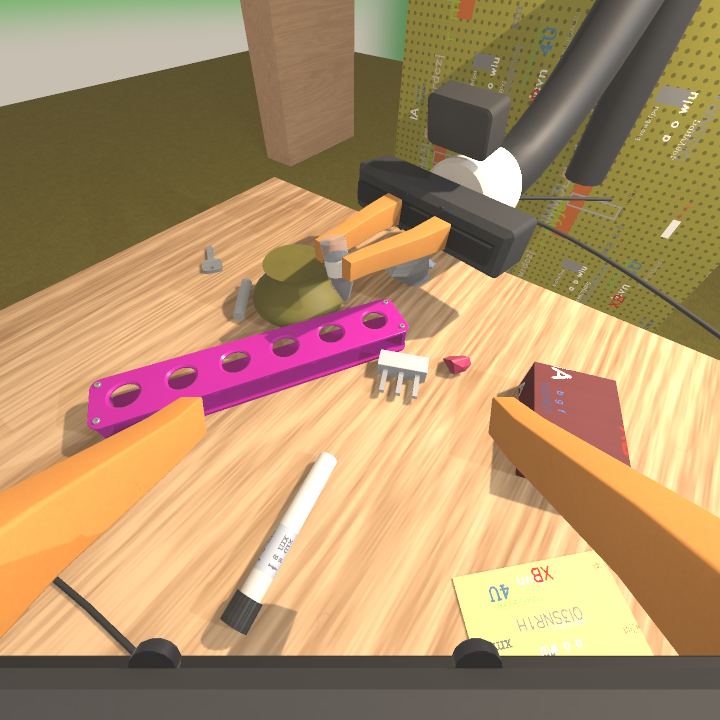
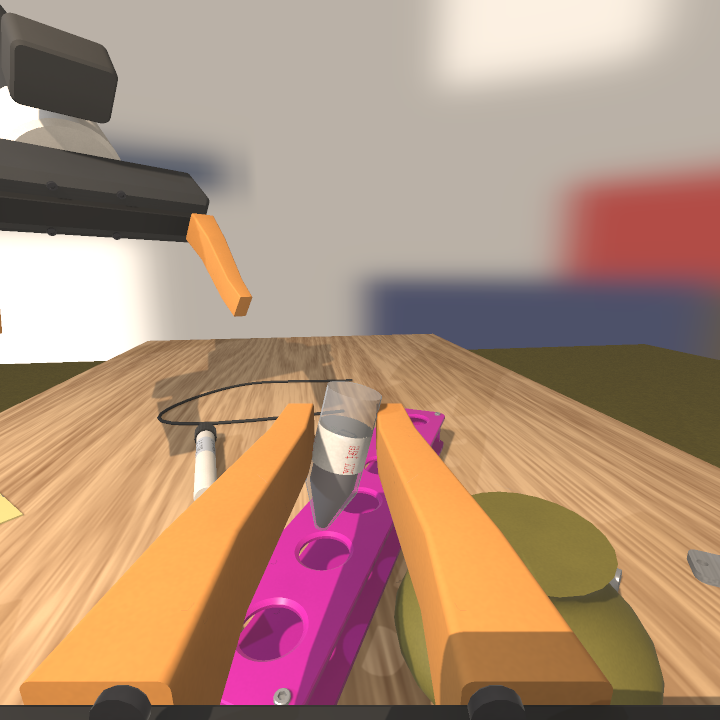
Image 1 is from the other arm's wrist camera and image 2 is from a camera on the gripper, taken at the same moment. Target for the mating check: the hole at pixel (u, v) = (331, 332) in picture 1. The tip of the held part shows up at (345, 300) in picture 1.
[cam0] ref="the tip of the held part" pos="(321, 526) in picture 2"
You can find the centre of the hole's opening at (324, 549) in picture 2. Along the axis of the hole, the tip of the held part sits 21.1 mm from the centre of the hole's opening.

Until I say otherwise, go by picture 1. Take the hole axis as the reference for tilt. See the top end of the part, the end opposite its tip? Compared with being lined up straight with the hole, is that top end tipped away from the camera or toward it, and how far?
Away from the camera, 10 degrees.
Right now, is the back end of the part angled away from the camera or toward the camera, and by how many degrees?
Away from the camera, 10 degrees
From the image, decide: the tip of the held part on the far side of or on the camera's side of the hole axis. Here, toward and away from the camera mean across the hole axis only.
far side
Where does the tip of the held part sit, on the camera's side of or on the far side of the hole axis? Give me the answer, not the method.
far side
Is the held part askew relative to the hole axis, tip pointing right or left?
right
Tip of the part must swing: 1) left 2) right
1
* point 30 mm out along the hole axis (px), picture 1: (328, 302)
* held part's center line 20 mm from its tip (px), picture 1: (340, 276)
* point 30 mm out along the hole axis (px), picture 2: (322, 475)
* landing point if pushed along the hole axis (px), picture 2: (322, 582)
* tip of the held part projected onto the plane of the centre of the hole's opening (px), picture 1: (346, 321)
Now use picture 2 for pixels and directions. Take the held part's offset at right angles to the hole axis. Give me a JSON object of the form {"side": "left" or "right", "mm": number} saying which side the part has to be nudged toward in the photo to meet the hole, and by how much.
{"side": "right", "mm": 0.8}
